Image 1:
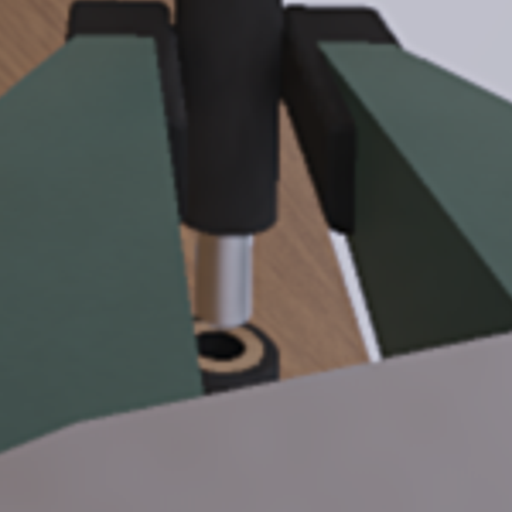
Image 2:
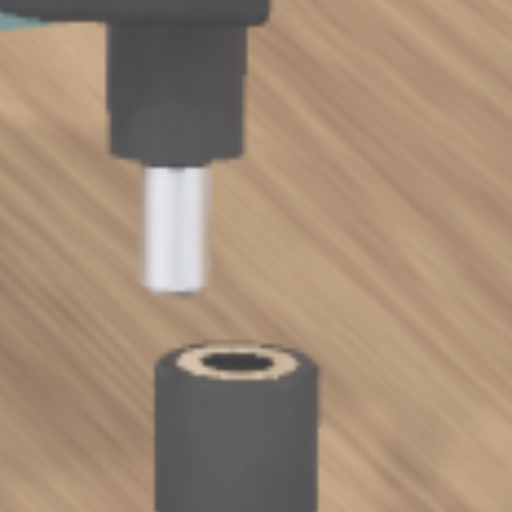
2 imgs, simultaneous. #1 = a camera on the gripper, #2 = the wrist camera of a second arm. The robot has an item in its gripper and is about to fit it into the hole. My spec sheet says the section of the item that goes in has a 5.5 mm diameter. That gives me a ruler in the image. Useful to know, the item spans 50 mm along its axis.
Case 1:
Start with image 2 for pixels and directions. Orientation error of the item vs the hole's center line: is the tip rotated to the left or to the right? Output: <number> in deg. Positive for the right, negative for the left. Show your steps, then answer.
Tip at (174, 292)
10 mm back along its center line: (175, 165)
If it were straight, that would be at (175, 165)
The difference has a component of 0.0 px to the right
At about 13.14 px/mm, that's 0.0 / 13.14 = 0.0 mm
Its rear end leans asin(0.0 / 10) = 0° that way
Final answer: 0
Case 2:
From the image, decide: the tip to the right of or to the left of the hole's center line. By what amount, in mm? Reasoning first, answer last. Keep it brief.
Tip at (174, 292), hole at (237, 362)
Gap along the axis ≈ 5.6 mm
Pushed straight in, it lands at (174, 362)
Its miss has a component of 62.8 px to the left
Scale that way ≈ 12.9 px/mm
Offset = 62.8 / 12.9 = 4.9 mm
Final answer: 4.9 mm left
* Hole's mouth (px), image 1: (217, 346)
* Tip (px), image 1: (222, 319)
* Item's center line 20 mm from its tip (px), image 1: (225, 123)
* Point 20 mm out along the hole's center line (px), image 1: (221, 158)
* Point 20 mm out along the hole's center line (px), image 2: (240, 108)
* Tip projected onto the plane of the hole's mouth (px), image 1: (221, 373)
